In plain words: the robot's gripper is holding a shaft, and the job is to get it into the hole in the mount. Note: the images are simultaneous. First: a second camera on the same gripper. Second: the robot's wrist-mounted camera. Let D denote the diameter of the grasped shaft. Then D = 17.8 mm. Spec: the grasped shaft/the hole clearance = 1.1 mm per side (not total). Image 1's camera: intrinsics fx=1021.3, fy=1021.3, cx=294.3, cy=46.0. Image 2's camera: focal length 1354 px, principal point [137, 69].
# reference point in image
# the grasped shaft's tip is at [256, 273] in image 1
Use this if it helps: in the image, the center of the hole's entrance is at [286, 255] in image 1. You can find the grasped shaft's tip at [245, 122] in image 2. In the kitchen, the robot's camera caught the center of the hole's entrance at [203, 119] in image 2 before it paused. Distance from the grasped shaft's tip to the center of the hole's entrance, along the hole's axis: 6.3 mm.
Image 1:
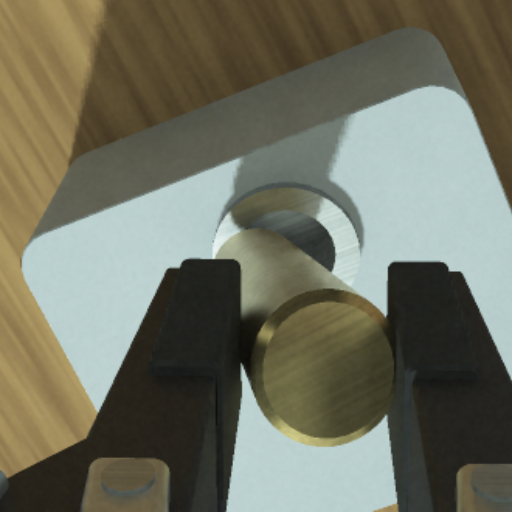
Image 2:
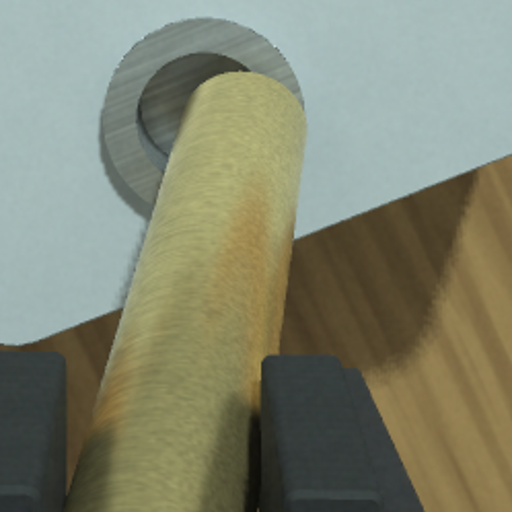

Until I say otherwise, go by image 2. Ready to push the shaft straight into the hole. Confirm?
Not yet. Swing the shaft's back end 8.1° right and 21.4° up in the image, pivoting on its tip. Shift the shaft 5.8 mm left. Then push it straight in.
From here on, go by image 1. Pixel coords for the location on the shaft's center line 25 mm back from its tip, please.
[270, 292]
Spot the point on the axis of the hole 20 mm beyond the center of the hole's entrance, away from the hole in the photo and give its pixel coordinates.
[284, 307]
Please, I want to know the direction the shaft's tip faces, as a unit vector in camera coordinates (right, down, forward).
[-0.13, 0.09, 0.99]
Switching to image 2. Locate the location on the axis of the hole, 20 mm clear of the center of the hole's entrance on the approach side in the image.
[205, 140]
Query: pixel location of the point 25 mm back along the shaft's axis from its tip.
[224, 219]
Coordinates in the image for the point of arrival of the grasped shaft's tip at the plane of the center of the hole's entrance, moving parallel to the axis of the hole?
[243, 116]
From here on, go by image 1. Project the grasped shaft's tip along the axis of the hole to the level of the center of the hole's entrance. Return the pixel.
[257, 257]
